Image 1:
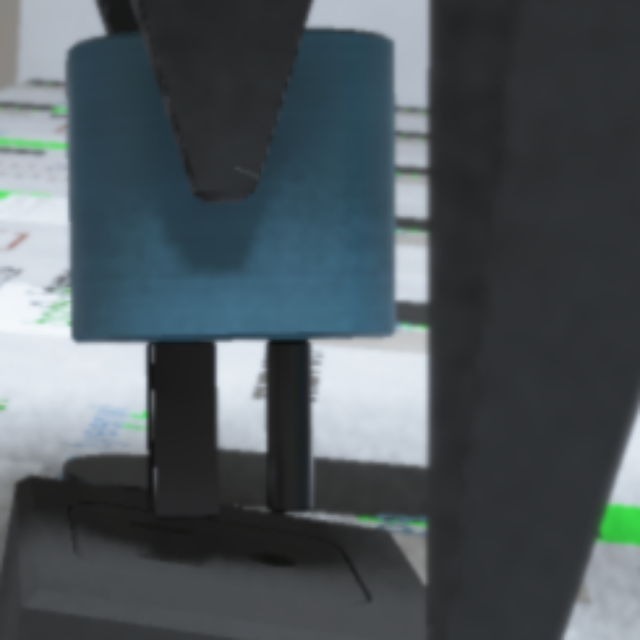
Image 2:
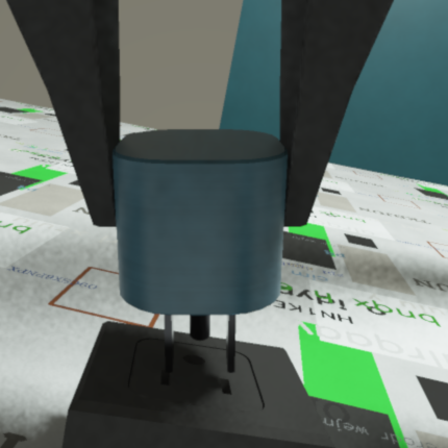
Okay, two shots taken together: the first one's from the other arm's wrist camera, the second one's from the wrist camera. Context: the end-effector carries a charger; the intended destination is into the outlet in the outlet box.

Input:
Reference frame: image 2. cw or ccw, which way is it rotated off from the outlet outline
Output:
cw
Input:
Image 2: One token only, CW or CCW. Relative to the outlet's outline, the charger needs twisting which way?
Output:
CCW
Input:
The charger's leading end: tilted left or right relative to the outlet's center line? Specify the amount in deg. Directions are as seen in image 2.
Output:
right, 9°
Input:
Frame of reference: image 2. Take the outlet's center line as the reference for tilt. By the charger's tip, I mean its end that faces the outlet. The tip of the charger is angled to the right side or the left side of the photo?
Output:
It is angled to the right side.
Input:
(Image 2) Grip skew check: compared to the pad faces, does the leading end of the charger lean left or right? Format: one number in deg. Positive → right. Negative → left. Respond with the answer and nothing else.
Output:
0
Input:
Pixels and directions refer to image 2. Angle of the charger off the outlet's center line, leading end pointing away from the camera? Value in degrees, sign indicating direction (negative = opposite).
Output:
+11
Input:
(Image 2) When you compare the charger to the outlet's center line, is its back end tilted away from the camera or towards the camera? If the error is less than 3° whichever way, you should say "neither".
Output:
towards
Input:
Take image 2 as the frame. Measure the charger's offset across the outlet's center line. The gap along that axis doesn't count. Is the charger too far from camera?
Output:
Yes
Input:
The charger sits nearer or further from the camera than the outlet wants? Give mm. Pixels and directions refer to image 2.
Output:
Further, 1.0 mm.
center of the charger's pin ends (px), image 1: (232, 513)
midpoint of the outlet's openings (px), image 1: (215, 551)
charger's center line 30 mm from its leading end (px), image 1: (228, 215)
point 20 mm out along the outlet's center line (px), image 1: (251, 360)
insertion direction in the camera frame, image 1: [-0.17, 0.95, 0.27]
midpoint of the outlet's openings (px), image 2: (195, 371)
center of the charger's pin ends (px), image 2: (200, 350)
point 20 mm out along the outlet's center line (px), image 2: (211, 283)
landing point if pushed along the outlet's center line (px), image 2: (196, 369)
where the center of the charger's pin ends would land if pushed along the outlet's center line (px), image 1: (225, 553)
